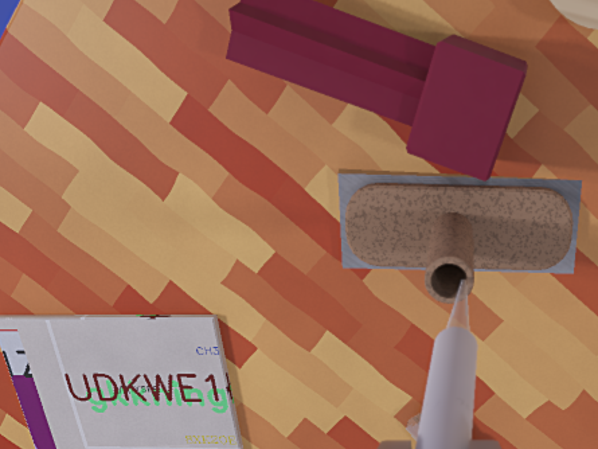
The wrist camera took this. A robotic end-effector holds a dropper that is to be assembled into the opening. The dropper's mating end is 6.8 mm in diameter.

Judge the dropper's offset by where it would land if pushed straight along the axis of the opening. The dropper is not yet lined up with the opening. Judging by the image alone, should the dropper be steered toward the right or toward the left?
Toward the left
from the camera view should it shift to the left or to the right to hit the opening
to the left
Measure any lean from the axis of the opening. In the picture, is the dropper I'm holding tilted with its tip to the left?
No
